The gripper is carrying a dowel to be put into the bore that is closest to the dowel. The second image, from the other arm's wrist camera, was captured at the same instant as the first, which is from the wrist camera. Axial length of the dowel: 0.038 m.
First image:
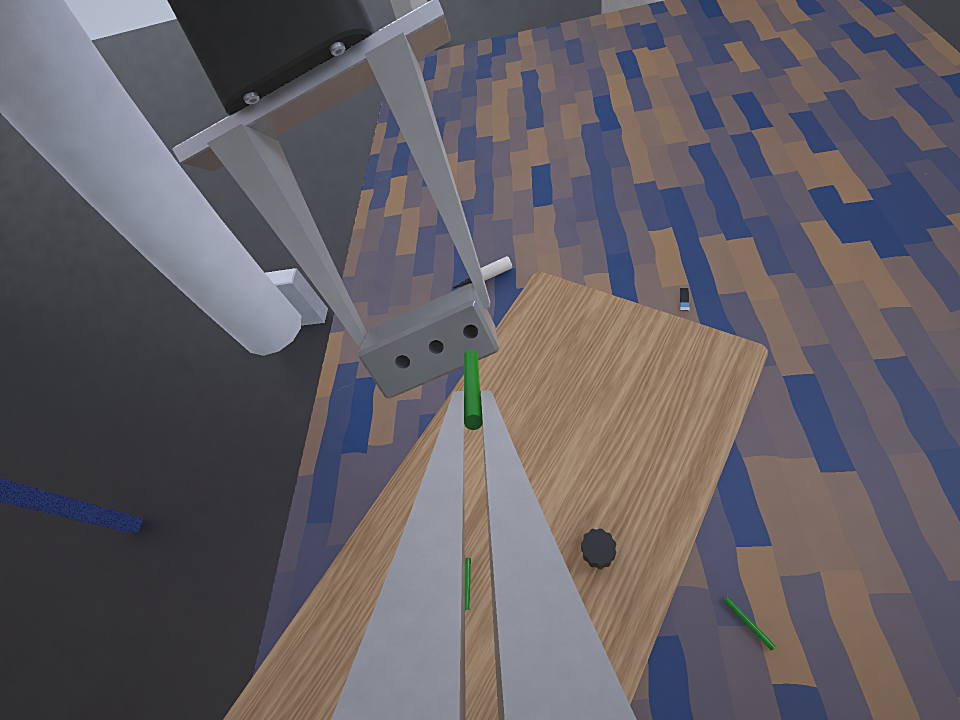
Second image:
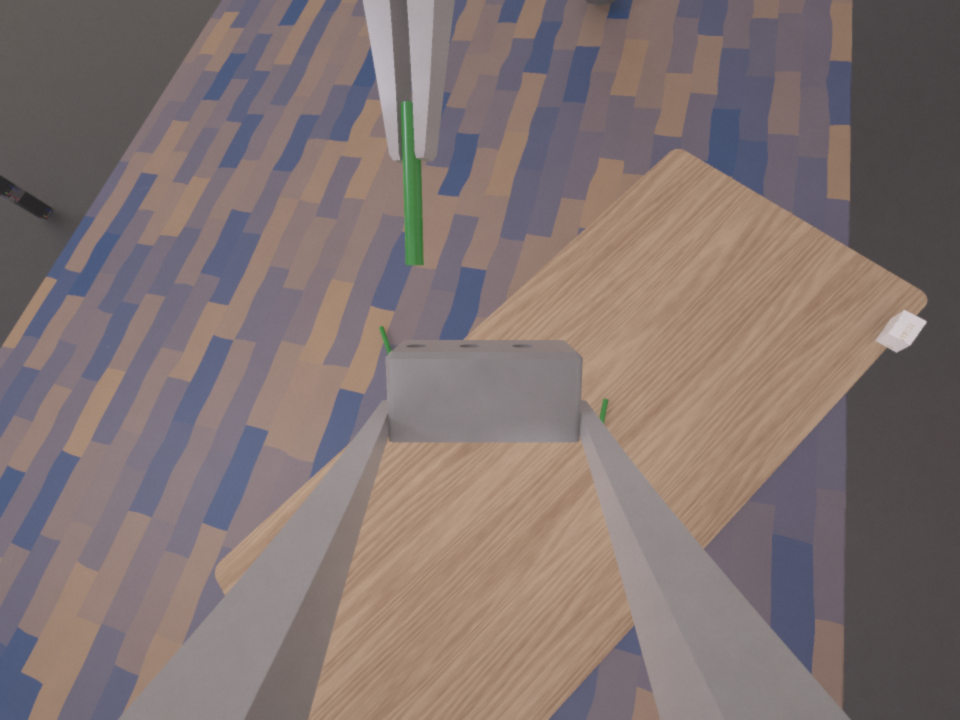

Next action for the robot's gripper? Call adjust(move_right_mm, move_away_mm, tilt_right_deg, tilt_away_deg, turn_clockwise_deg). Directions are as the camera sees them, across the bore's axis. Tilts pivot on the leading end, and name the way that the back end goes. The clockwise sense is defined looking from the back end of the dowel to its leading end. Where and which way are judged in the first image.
adjust(0.2, 0.2, 0, 0, 0)
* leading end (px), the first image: (470, 356)
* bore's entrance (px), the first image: (470, 331)
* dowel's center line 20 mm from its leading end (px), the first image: (471, 386)
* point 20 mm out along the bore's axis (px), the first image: (471, 355)
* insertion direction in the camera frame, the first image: [-0.04, -0.43, 0.90]
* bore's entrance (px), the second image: (416, 345)
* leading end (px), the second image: (414, 265)
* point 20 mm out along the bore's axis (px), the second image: (414, 269)
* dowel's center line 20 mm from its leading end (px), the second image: (412, 182)
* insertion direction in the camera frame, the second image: [0.00, 0.98, 0.19]
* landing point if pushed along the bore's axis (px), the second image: (417, 346)
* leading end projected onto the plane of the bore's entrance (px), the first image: (470, 331)
